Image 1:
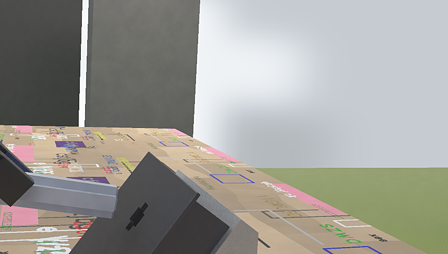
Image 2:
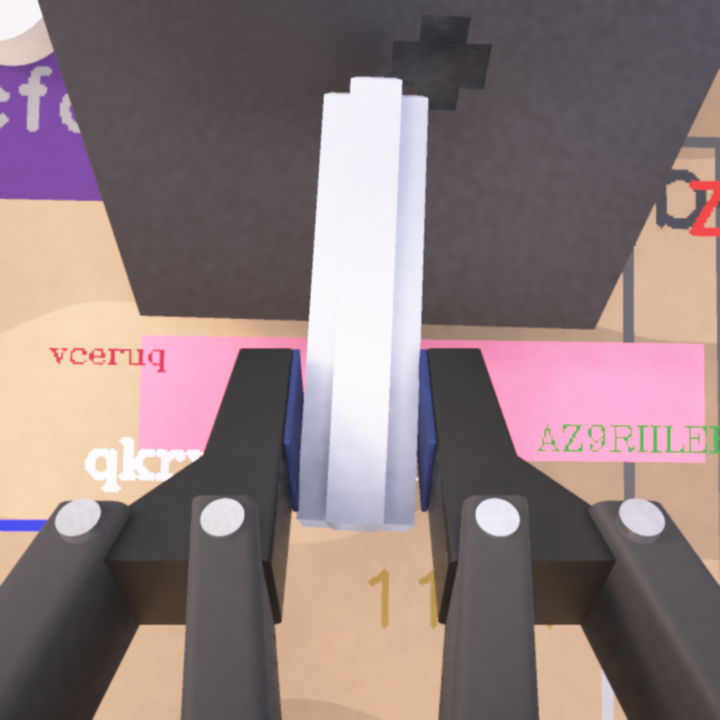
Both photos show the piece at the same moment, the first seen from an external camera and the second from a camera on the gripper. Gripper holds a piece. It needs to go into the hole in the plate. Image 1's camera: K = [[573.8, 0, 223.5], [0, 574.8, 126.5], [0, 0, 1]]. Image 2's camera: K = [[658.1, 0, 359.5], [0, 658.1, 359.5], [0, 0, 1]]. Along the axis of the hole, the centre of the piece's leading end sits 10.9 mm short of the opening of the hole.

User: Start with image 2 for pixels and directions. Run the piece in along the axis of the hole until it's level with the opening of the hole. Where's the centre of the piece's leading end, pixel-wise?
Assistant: (375, 70)
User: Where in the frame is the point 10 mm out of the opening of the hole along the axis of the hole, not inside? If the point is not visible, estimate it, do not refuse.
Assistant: (444, 96)
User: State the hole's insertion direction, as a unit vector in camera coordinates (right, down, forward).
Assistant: [0.01, -0.78, 0.63]
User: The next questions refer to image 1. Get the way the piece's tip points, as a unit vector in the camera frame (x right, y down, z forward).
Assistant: [0.94, 0.17, 0.30]
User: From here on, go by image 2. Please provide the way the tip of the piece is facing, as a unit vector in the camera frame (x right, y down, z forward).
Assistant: [0.05, -0.98, 0.20]
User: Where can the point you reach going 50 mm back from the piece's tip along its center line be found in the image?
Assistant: (361, 411)
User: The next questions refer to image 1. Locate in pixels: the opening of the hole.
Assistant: (136, 216)
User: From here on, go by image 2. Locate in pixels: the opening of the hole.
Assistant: (439, 65)
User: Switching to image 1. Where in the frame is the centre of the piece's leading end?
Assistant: (115, 201)
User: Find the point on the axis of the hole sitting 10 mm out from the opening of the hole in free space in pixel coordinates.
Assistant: (121, 205)
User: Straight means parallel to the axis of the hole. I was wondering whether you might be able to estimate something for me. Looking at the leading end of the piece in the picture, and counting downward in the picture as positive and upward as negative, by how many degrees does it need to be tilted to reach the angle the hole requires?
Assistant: +27°
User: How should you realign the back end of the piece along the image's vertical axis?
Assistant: Tilt it up
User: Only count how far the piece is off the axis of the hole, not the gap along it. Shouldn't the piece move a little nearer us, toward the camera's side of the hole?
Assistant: Yes
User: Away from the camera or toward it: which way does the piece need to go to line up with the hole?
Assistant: toward
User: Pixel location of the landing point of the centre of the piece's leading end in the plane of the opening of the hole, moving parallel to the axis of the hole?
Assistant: (131, 213)
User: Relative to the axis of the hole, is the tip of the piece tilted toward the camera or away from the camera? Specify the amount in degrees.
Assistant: toward, 5°
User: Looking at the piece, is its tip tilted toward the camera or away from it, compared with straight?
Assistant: toward
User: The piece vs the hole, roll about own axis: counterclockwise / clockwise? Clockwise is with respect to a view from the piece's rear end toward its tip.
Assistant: counterclockwise
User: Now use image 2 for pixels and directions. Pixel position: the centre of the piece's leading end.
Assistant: (376, 104)
